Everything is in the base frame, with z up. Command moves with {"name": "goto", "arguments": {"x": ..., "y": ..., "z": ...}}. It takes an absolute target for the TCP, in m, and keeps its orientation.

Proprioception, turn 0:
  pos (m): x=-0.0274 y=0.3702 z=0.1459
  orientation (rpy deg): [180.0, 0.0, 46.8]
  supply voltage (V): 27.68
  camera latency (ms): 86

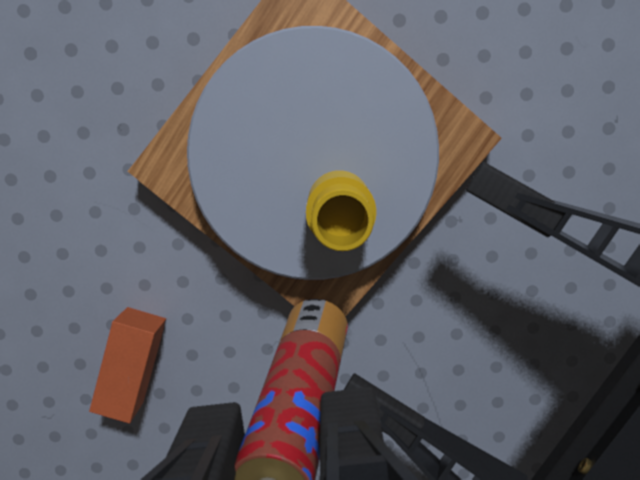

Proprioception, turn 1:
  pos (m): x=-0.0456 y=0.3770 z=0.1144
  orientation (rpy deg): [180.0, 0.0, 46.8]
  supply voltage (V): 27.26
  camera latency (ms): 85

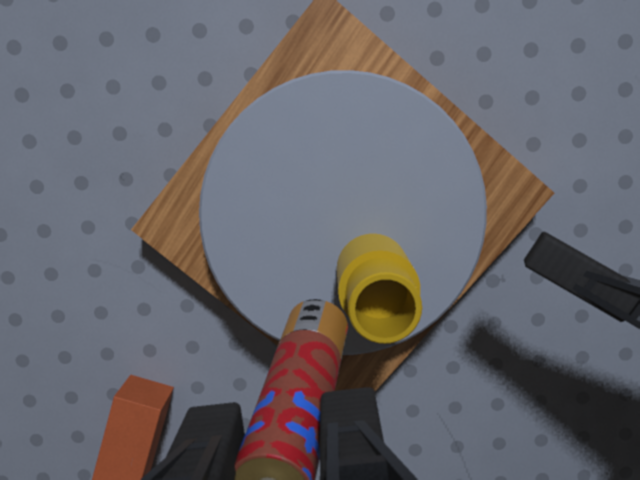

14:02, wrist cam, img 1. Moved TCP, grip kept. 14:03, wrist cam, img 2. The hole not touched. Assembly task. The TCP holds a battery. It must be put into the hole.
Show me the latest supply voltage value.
27.26 V
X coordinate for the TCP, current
-0.0456 m
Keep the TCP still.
{"name": "goto", "arguments": {"x": -0.0456, "y": 0.3770, "z": 0.1144}}
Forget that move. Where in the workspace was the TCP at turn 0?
x=-0.0274 y=0.3702 z=0.1459
